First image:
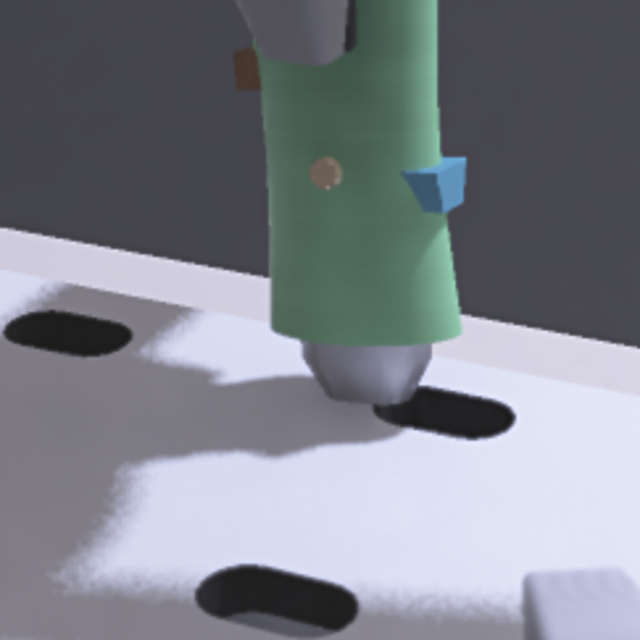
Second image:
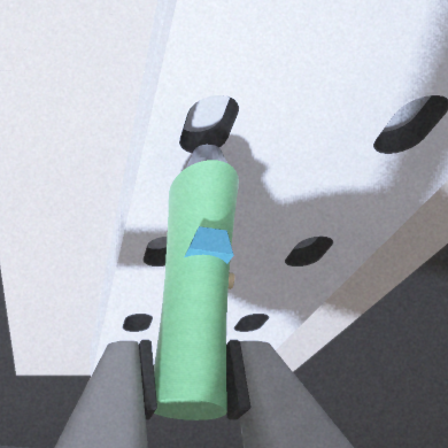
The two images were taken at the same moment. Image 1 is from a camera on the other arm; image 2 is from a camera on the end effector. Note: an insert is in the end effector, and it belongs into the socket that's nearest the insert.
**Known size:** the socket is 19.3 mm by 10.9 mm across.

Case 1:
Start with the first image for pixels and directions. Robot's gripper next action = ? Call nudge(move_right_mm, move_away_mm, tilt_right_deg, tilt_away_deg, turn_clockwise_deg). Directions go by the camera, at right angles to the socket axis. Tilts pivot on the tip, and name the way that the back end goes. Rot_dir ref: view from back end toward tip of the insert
nudge(10.0, -3.0, 2, -11, 0)
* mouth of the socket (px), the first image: (443, 412)
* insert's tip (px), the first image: (369, 395)
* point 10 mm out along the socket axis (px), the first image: (443, 346)
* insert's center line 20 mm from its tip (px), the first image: (359, 252)
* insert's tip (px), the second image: (204, 158)
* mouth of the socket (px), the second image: (208, 126)
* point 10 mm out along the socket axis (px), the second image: (213, 159)
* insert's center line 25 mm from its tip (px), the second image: (197, 248)
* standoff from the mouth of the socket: 1 mm
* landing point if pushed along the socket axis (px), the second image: (204, 154)
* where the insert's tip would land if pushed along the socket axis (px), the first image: (369, 402)

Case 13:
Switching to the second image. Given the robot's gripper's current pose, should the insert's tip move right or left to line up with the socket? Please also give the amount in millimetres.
2 mm right

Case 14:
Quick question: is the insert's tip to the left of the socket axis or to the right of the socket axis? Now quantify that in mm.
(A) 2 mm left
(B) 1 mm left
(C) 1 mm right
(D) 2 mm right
A
